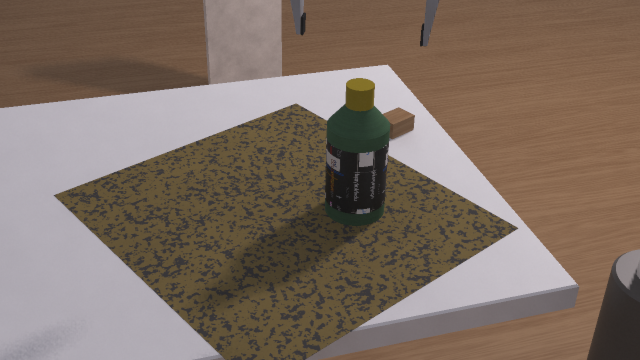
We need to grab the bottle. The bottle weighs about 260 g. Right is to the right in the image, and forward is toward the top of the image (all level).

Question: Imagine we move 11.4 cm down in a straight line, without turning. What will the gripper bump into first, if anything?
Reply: The bottle
